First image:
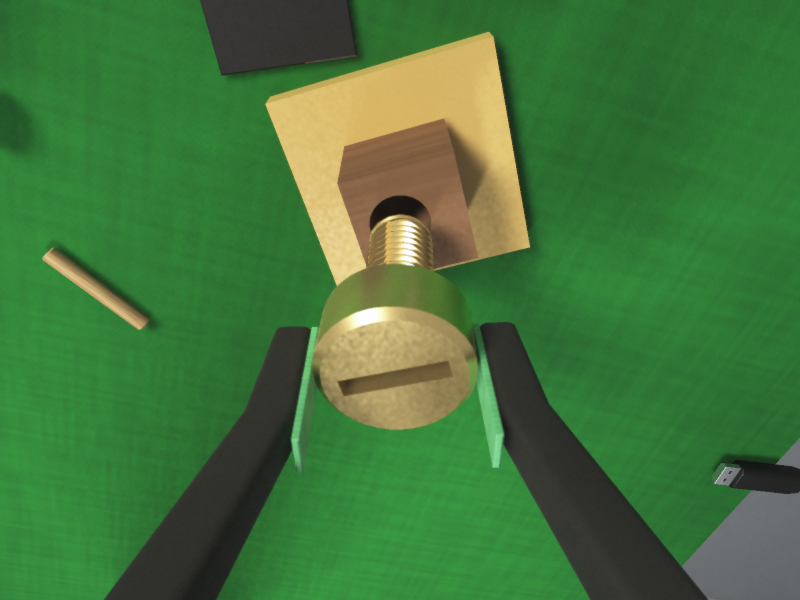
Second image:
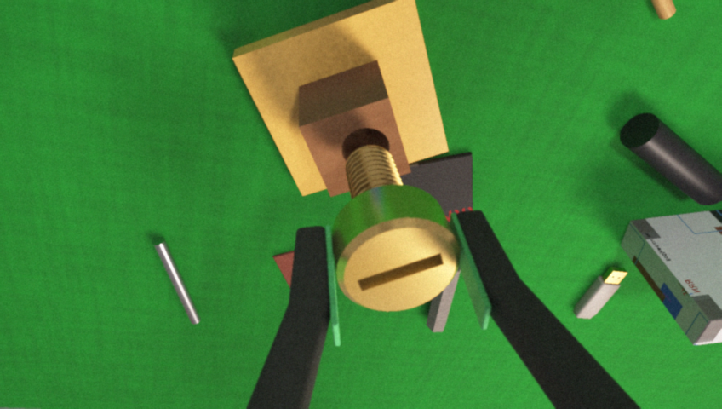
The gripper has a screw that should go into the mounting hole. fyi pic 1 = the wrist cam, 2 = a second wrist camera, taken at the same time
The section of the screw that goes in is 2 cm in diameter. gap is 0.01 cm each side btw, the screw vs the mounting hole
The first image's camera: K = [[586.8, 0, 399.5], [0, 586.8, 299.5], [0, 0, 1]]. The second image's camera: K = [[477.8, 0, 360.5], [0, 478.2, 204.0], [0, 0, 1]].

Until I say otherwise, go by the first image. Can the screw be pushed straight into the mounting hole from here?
Not yet. Tilt the screw's tail end 3° to the right and 3° toward the viewer, pivoting on its leading end. Then slide it straight in.
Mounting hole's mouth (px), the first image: [400, 224]
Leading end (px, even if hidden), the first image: [401, 241]
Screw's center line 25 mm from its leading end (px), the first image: [398, 287]
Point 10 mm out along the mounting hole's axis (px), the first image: [400, 238]
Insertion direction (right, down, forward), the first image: [-0.02, -0.54, 0.84]
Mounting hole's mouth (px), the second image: [365, 148]
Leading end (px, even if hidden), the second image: [368, 165]
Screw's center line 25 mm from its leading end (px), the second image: [379, 202]
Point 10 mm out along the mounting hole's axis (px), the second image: [368, 162]
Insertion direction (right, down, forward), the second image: [-0.10, -0.64, 0.76]
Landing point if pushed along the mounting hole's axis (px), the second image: [365, 148]
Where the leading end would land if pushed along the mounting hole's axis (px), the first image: [400, 224]
